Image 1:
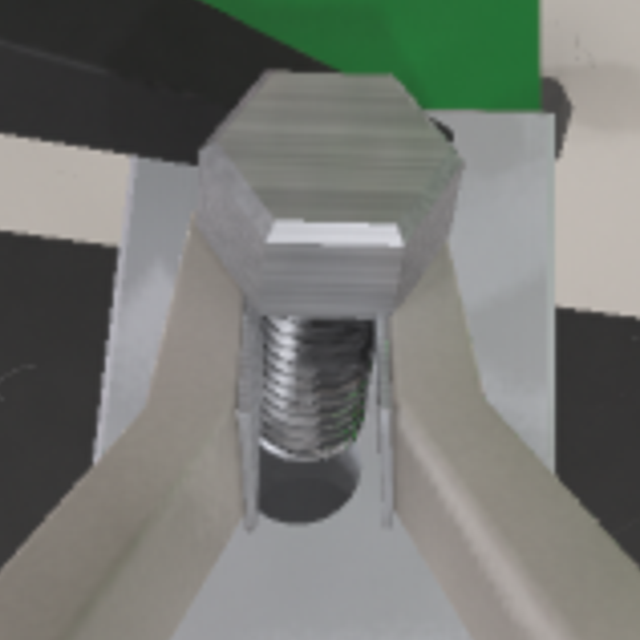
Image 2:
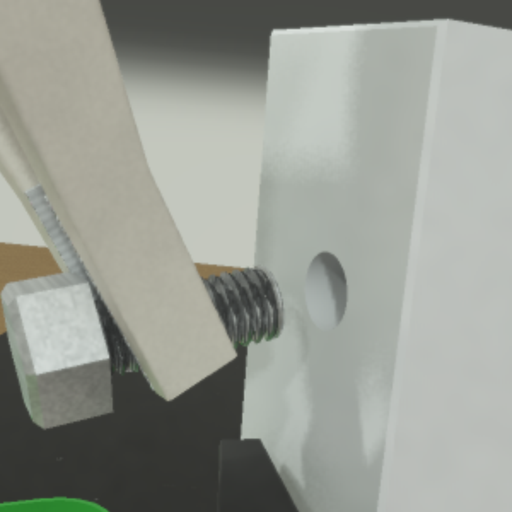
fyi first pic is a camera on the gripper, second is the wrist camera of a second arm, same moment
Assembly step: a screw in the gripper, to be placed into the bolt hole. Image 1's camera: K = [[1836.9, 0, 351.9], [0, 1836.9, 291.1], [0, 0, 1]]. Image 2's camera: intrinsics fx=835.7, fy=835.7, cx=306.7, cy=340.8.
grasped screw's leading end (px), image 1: (304, 413)
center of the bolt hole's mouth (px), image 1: (298, 465)
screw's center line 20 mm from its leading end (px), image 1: (318, 285)
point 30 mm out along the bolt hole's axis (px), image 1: (284, 333)
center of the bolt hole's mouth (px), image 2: (325, 291)
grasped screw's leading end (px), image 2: (269, 301)
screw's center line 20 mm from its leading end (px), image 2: (144, 329)
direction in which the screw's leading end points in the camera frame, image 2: [0.90, -0.22, 0.38]
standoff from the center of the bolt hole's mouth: 9.5 mm
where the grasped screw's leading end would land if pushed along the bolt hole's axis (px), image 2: (321, 299)
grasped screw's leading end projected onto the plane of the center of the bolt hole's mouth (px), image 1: (307, 451)
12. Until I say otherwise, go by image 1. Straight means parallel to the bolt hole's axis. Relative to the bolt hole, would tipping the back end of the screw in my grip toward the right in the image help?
No
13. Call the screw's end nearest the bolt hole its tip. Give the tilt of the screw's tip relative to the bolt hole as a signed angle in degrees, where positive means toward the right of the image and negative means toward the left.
-7°
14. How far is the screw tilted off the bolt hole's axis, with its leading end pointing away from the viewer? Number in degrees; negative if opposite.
-10
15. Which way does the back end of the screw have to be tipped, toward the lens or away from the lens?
Toward the lens
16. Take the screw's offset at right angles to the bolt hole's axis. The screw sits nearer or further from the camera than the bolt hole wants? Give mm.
Further, 1.4 mm.
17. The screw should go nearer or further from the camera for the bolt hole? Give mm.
Nearer, 1.4 mm.
